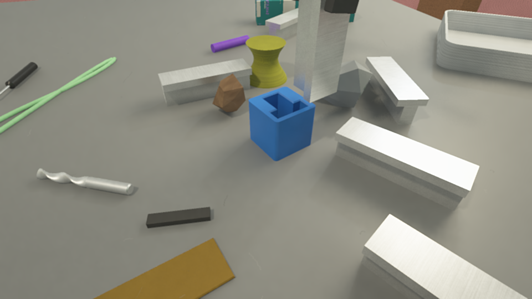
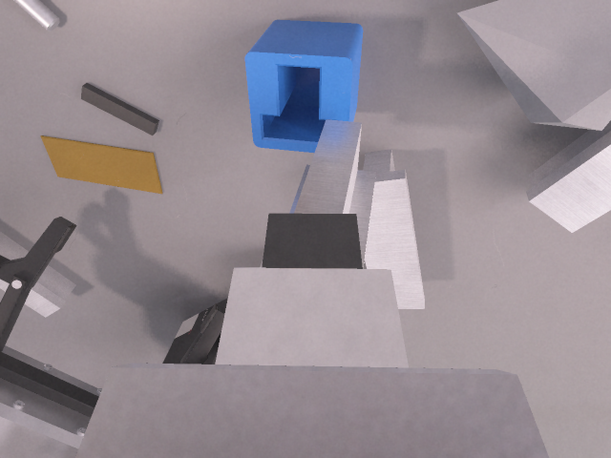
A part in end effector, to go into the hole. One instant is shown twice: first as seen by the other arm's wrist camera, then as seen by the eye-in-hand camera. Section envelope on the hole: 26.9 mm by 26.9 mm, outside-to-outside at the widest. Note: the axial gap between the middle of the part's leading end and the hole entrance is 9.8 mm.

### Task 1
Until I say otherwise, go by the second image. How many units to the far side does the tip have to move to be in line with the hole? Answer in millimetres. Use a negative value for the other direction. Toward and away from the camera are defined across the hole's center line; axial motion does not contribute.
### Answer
-5.8
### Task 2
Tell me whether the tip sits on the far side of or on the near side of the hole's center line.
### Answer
Far side
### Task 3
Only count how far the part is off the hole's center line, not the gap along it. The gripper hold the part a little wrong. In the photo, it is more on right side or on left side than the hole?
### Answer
Right side
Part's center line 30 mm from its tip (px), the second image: (327, 209)
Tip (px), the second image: (341, 153)
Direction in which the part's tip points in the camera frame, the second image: [0.21, -0.66, 0.72]
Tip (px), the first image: (311, 89)
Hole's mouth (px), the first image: (281, 102)
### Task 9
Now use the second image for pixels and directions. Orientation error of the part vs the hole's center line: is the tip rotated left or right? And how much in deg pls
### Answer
0 degrees
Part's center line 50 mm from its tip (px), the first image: (319, 12)
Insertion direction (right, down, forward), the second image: [0.20, -0.66, 0.72]
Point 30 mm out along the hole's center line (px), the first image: (283, 62)
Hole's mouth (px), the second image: (298, 107)
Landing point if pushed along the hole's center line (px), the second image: (345, 139)
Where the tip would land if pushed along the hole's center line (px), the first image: (309, 102)
